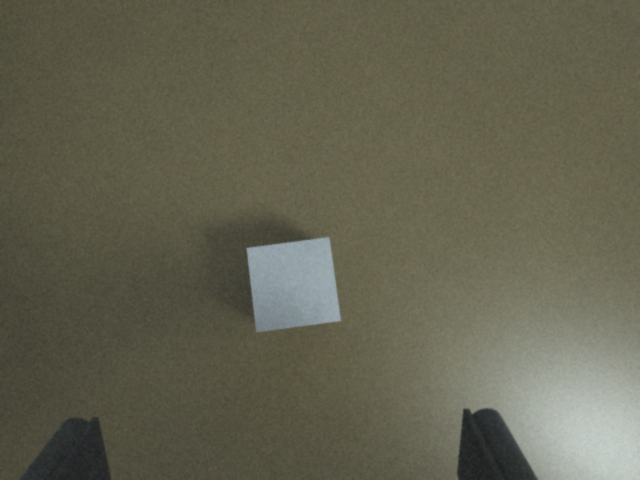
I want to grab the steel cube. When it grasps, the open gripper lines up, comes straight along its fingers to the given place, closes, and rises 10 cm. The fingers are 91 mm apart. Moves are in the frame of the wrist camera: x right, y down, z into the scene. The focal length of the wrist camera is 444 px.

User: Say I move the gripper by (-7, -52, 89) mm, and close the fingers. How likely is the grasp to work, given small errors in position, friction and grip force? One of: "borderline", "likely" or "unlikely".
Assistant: likely

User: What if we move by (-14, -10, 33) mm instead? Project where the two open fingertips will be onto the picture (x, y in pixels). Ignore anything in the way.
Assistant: (112, 373) and (386, 367)

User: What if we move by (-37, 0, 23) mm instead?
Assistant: (21, 414) and (315, 407)

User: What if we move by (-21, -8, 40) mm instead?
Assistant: (101, 373) and (362, 367)

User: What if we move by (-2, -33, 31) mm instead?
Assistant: (144, 305) and (423, 299)

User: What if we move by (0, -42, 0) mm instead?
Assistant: (106, 286) and (459, 279)

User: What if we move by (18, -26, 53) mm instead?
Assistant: (222, 313) and (464, 308)

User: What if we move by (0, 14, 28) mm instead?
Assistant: (146, 452) and (431, 445)
